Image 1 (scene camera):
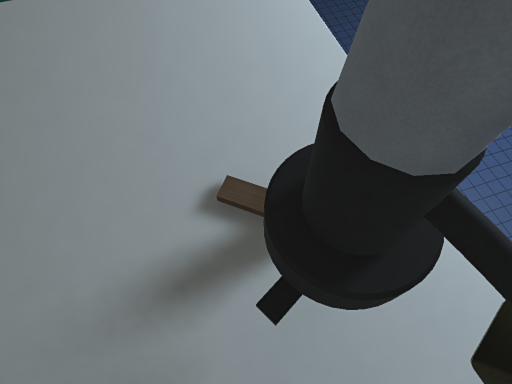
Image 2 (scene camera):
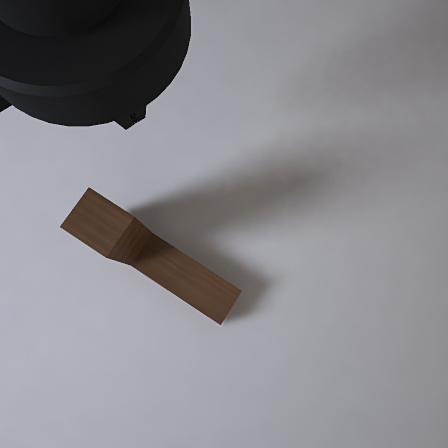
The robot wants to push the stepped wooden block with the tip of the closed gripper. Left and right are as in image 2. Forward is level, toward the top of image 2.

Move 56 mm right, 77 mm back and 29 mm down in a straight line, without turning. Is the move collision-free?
Yes
